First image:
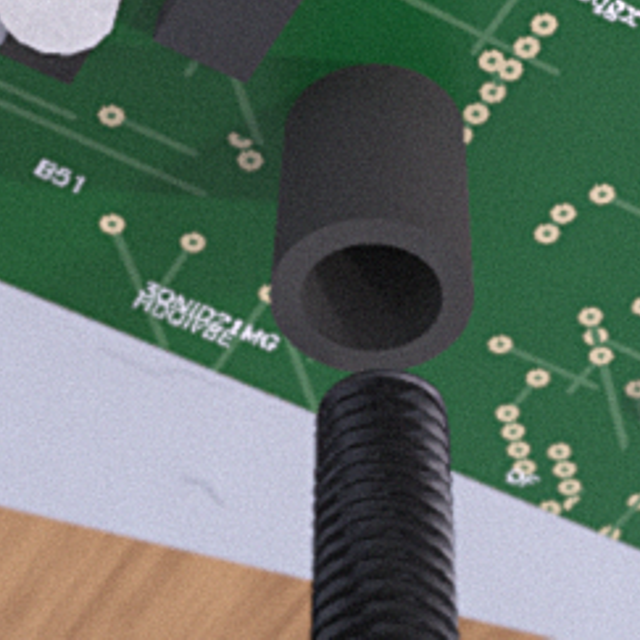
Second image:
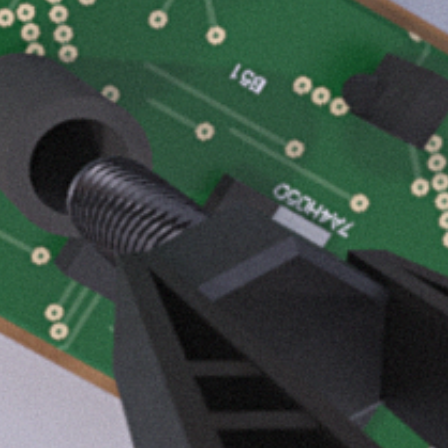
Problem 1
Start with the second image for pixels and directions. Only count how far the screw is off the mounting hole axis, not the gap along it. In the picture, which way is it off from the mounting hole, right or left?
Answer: left

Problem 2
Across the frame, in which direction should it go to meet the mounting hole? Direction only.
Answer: right

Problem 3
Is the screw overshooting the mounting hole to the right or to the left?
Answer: left
